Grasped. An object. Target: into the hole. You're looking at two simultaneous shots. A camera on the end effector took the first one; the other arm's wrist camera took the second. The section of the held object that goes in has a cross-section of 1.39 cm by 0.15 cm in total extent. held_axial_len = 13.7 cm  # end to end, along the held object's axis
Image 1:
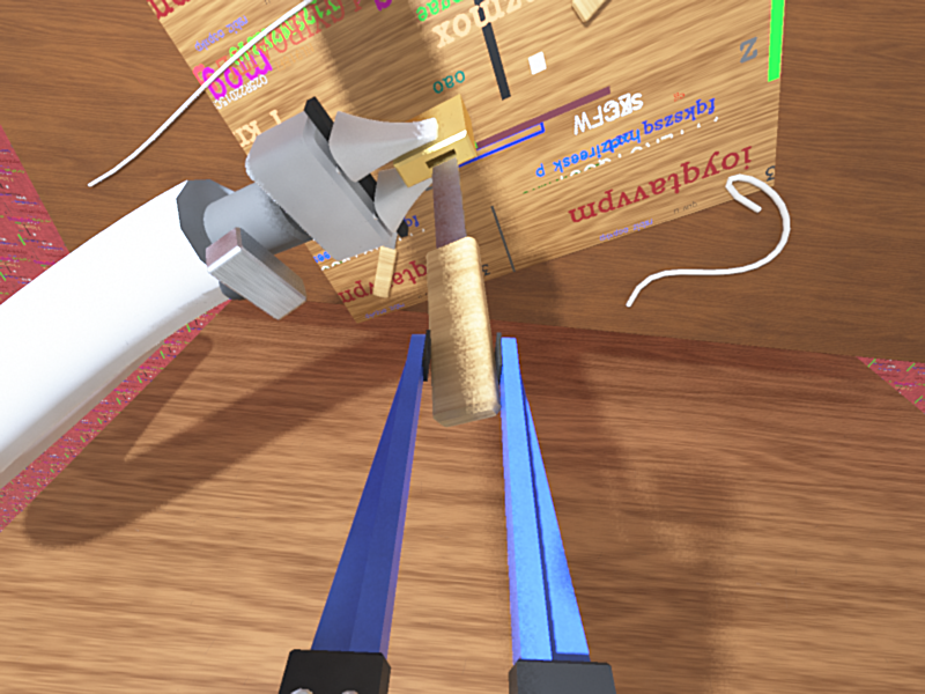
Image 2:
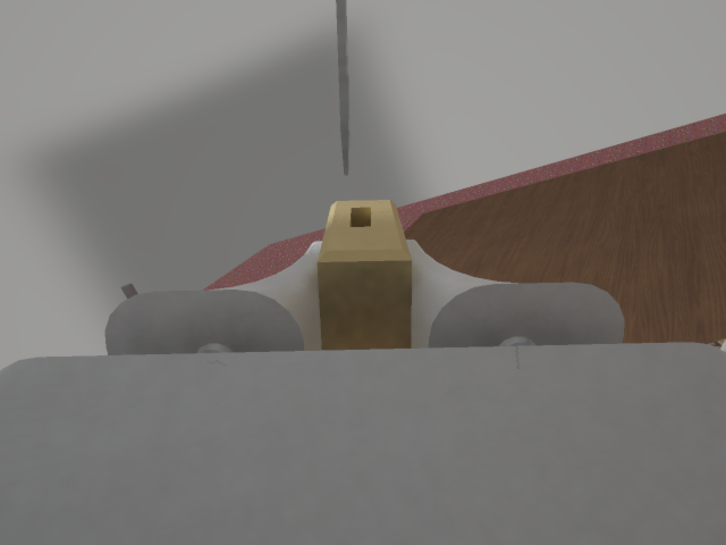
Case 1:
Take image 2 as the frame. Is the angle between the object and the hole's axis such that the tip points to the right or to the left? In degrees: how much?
0°
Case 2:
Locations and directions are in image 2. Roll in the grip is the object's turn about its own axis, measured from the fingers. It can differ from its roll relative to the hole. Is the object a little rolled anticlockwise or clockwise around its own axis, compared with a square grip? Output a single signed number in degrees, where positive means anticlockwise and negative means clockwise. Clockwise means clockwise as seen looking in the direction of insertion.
25
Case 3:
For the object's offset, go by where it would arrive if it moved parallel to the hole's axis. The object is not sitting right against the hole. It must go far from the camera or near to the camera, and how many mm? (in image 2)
Near to the camera, by 3 mm.
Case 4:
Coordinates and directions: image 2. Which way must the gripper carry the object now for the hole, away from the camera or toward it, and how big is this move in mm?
Toward the camera, 3 mm.
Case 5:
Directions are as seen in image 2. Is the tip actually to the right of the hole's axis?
No
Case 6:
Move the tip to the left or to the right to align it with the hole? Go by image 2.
Right
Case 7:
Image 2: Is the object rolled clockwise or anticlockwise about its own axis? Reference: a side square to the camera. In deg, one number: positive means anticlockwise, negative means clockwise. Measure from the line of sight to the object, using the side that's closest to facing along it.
-2
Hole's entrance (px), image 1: (441, 158)
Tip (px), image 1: (444, 162)
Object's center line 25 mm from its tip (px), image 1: (447, 194)
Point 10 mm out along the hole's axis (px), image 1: (442, 170)
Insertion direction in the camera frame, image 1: [-0.08, -0.84, 0.54]
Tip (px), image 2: (346, 169)
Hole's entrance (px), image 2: (361, 216)
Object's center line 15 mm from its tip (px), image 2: (344, 91)
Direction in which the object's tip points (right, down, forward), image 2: [0.02, 0.94, 0.35]
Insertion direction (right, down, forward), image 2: [0.02, 0.94, 0.34]
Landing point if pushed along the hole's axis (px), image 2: (348, 213)
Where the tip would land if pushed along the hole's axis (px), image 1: (443, 152)
